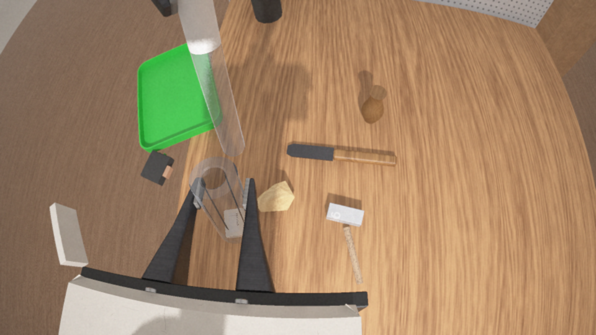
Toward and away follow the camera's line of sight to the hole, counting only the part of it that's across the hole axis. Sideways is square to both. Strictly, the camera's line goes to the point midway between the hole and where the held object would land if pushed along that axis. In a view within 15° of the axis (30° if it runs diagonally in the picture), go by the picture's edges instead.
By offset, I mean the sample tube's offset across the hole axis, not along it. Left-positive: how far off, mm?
-12.4 mm

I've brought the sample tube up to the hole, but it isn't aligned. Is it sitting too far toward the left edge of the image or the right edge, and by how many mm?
The right edge, 12.4 mm

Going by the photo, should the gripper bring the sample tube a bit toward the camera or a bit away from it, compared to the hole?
A bit toward the camera, 6.1 mm.

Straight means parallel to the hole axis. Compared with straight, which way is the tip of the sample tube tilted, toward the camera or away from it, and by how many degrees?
Away from the camera, 2°

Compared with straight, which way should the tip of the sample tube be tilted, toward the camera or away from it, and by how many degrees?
Toward the camera, 2°
